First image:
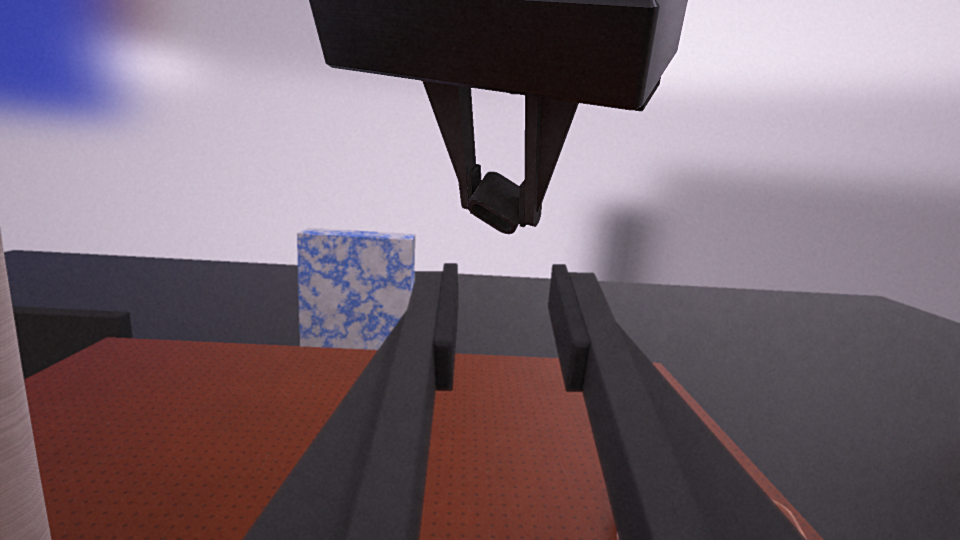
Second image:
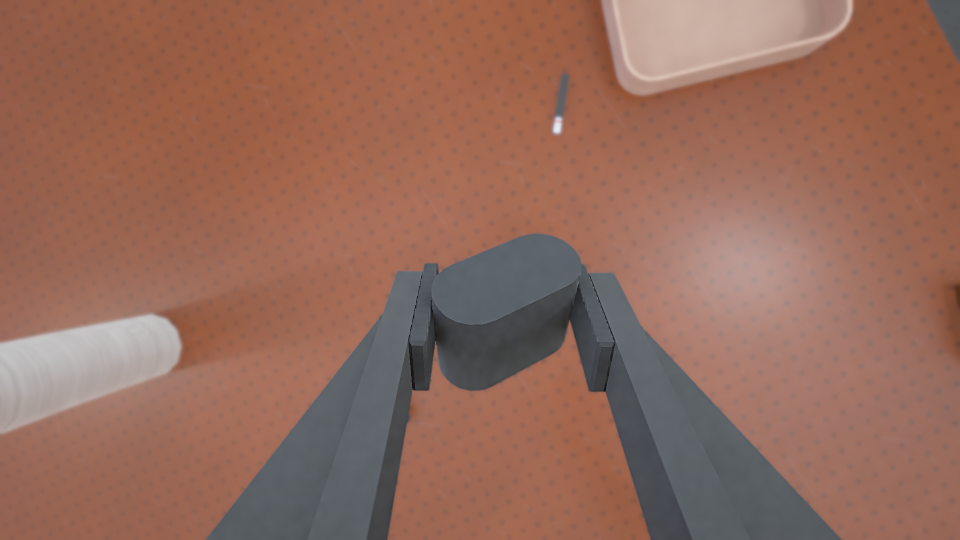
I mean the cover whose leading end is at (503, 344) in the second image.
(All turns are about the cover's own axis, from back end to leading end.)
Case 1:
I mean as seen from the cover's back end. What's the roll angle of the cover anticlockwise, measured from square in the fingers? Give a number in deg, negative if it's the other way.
31

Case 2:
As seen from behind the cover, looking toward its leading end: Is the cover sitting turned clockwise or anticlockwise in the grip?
Anticlockwise

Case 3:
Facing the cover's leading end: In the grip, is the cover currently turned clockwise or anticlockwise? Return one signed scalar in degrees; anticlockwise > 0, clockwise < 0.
-31
